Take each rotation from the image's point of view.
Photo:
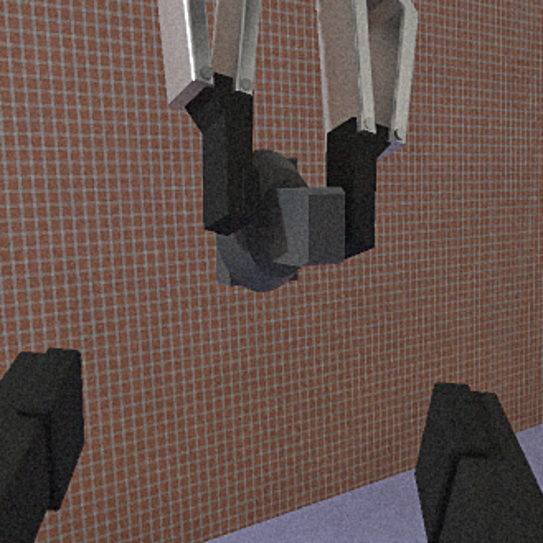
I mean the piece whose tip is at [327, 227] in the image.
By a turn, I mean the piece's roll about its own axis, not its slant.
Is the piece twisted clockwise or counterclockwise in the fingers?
Counterclockwise
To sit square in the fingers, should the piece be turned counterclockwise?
No
